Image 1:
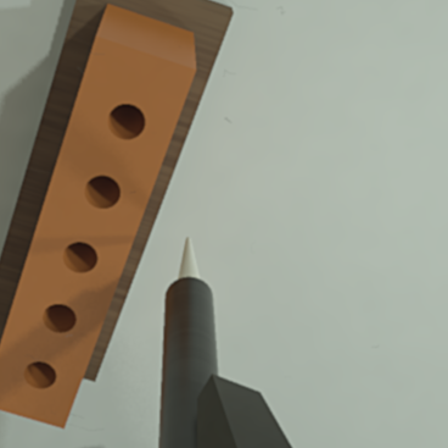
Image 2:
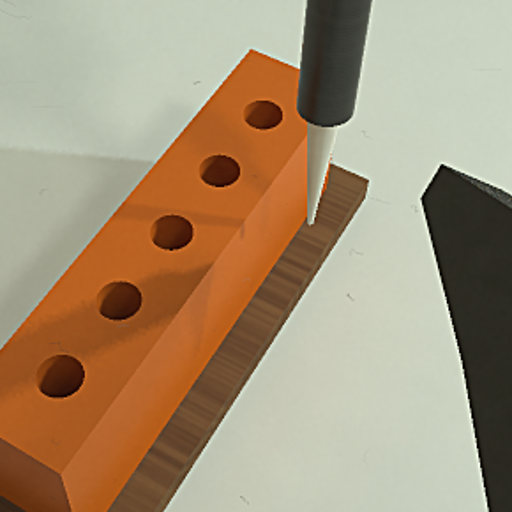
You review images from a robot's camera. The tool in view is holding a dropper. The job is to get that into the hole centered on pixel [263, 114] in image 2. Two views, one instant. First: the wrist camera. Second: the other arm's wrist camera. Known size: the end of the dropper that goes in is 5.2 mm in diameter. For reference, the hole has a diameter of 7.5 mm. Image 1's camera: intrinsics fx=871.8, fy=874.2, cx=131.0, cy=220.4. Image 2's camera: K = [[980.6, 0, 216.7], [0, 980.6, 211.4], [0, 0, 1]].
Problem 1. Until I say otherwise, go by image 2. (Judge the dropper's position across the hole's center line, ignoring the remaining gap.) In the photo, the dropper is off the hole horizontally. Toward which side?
The right side

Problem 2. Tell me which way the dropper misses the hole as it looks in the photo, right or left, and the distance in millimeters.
Right, 10 millimeters

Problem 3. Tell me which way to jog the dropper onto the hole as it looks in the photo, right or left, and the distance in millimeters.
Left, 10 millimeters

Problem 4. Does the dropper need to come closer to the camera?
No.

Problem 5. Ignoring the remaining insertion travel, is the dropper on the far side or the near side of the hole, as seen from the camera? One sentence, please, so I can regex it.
It is on the near side.

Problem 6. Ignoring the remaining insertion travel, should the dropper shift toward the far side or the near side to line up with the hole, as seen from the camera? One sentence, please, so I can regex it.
It should shift toward the far side.

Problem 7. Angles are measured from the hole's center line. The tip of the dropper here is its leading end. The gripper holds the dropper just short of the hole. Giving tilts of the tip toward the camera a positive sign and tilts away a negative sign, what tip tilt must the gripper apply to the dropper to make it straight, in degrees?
-3.1°
